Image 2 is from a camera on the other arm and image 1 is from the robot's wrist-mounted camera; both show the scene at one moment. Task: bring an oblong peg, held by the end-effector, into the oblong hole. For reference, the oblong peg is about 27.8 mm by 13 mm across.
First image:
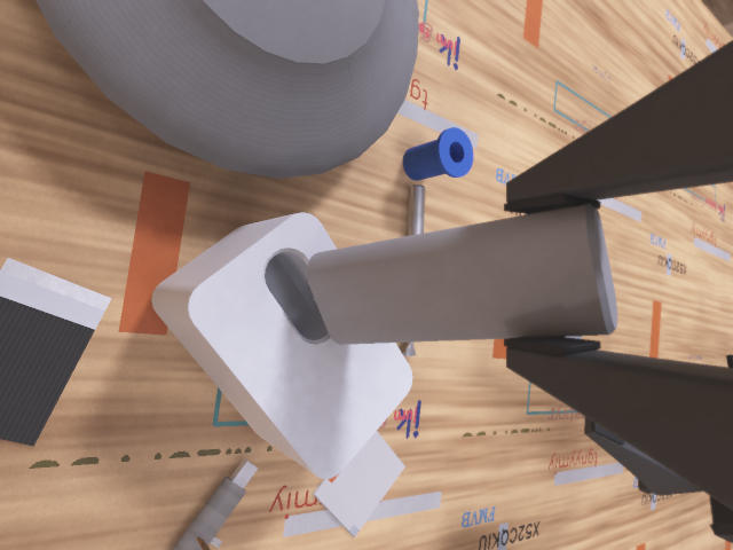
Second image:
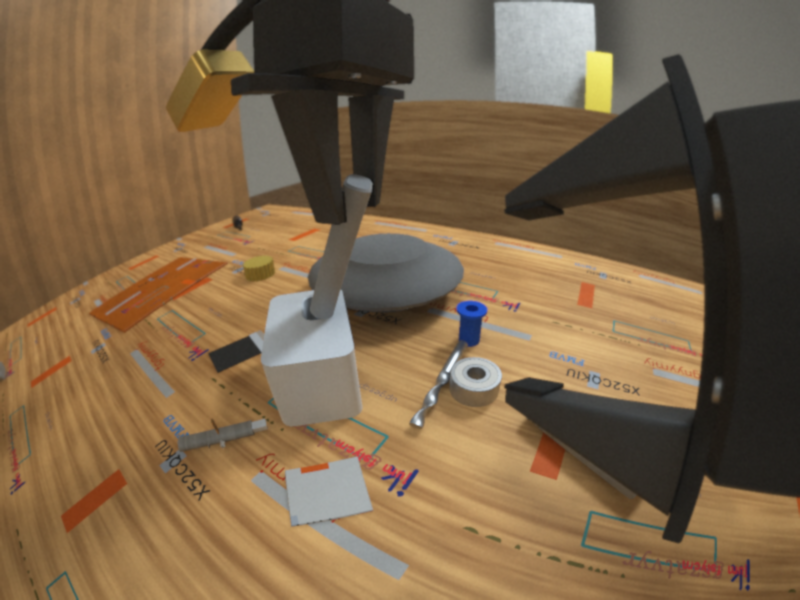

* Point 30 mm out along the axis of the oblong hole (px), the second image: (306, 257)
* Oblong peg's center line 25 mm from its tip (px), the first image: (404, 291)
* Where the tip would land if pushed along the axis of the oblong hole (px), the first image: (324, 298)
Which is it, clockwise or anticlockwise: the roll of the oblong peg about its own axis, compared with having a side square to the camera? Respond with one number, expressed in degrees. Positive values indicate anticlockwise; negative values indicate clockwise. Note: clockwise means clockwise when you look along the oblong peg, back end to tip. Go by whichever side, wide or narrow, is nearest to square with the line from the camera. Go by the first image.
+24
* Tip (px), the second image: (323, 305)
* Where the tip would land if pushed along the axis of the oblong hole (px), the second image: (323, 309)
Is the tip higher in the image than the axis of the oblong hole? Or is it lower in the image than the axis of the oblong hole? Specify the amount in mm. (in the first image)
0.1 mm lower
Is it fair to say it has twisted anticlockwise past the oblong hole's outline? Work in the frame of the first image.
No
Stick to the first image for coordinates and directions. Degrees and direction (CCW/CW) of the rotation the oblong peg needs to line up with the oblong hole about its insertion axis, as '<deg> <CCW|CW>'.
10 CCW
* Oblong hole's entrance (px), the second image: (314, 306)
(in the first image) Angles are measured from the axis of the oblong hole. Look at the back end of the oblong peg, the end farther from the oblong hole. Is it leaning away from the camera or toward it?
Away
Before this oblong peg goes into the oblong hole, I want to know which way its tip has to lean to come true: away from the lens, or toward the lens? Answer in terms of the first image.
Away from the lens
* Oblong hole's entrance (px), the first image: (303, 296)
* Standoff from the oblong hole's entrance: 2.4 mm
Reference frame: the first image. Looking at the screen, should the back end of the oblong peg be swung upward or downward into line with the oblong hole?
downward
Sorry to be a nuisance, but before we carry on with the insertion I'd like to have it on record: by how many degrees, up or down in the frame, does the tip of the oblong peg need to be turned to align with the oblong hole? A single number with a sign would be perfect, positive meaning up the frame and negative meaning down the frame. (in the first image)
+8°
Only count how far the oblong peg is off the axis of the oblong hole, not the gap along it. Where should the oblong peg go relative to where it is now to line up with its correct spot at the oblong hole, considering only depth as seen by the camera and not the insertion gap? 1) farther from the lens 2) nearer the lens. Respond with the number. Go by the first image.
2
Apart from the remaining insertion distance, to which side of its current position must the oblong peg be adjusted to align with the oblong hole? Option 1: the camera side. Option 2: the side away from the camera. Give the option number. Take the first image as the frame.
1
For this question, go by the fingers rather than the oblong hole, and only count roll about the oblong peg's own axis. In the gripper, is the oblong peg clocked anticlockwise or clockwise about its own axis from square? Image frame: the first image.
Anticlockwise
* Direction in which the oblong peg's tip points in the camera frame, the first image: [-0.82, 0.11, 0.56]
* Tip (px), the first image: (328, 299)
